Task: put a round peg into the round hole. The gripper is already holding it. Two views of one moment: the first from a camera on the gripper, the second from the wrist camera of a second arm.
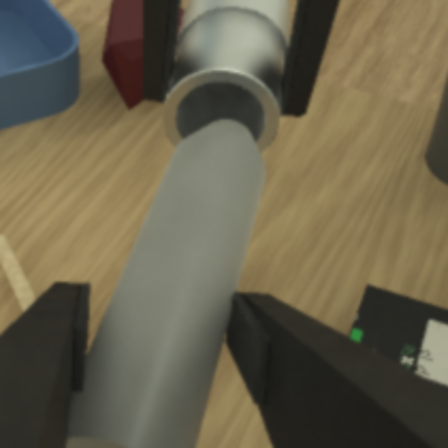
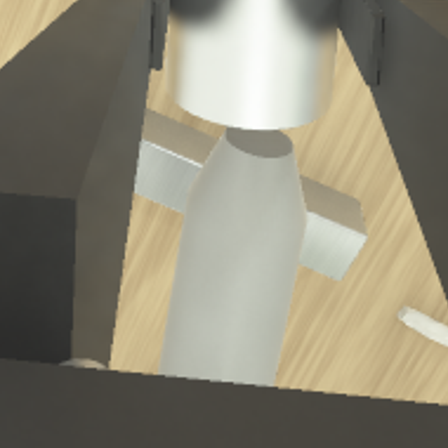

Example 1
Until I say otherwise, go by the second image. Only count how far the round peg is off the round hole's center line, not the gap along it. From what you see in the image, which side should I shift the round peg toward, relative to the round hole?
The left
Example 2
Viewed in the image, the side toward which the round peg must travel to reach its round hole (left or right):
Left
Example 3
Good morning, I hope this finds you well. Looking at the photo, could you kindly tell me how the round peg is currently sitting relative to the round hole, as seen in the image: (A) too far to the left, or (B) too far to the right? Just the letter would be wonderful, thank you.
B
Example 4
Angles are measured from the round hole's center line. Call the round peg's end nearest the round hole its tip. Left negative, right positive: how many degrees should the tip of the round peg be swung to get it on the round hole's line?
-5°
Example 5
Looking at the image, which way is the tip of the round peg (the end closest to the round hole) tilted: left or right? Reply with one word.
right
